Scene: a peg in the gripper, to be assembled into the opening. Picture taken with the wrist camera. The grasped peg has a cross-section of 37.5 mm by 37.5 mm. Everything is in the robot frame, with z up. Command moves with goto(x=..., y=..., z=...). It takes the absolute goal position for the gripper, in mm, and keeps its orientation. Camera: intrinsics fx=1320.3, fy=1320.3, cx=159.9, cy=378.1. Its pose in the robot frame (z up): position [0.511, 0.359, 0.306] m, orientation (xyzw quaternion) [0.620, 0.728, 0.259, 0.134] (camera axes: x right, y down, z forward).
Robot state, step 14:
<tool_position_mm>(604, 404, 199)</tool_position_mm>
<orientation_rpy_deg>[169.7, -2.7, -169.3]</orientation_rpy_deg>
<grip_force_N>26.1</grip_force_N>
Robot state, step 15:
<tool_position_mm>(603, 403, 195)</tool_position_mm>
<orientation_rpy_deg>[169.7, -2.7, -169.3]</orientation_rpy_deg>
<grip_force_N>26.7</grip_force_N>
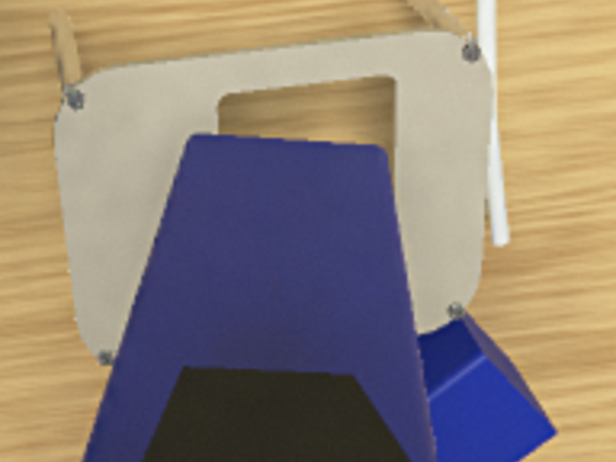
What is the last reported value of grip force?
26.7 N
